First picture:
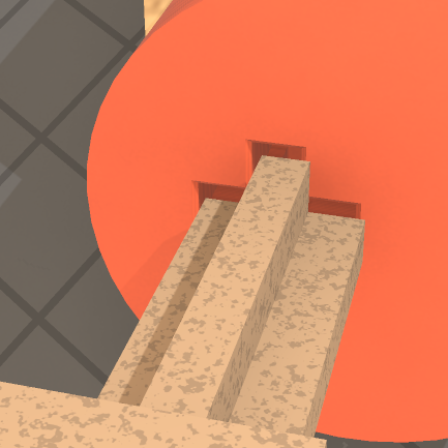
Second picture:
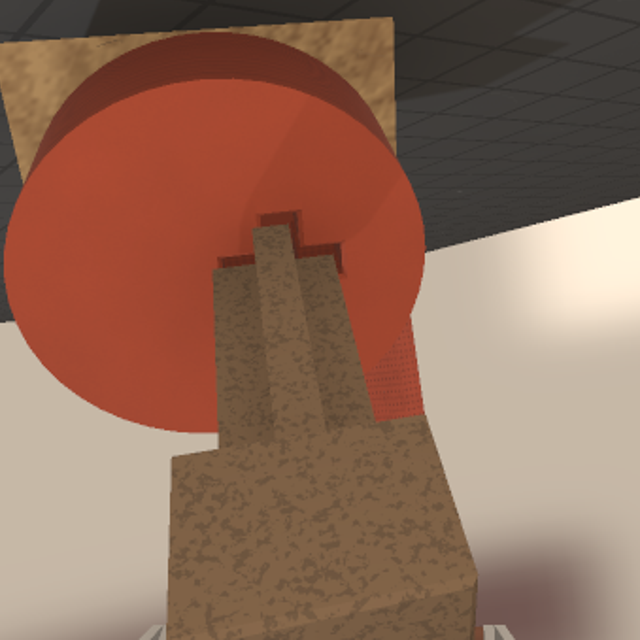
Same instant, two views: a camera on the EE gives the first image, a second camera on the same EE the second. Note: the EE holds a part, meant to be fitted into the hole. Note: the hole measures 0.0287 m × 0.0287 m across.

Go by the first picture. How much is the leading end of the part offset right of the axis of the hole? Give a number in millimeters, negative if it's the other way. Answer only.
2.3

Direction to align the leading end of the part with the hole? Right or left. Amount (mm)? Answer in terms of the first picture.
left, 2.3 mm

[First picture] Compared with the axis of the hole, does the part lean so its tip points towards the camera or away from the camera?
away

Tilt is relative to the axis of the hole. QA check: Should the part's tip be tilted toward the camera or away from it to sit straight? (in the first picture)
The tip should be tilted 3° toward the camera.

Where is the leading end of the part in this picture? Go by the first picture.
(285, 226)

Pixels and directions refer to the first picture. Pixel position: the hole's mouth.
(274, 217)

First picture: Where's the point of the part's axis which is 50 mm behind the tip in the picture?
(210, 411)

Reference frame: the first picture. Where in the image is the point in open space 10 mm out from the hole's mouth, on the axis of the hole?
(261, 249)

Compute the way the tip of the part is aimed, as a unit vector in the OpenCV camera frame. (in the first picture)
[0.24, -0.40, 0.89]

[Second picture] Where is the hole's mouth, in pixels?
(283, 267)

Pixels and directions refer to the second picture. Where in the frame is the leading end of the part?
(274, 273)

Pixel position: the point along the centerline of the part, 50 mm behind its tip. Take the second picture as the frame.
(295, 420)

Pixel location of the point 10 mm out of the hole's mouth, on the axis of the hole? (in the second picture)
(287, 289)

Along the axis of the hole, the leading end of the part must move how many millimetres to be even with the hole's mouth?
2.2 mm

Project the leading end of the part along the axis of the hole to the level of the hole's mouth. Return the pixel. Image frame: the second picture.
(273, 268)

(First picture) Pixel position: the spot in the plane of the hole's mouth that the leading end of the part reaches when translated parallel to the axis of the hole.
(287, 219)

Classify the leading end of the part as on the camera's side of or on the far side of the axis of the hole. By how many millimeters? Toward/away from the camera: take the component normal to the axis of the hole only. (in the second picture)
camera's side, 0.2 mm

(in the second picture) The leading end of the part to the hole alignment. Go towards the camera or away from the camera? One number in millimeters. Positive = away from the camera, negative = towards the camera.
0.2
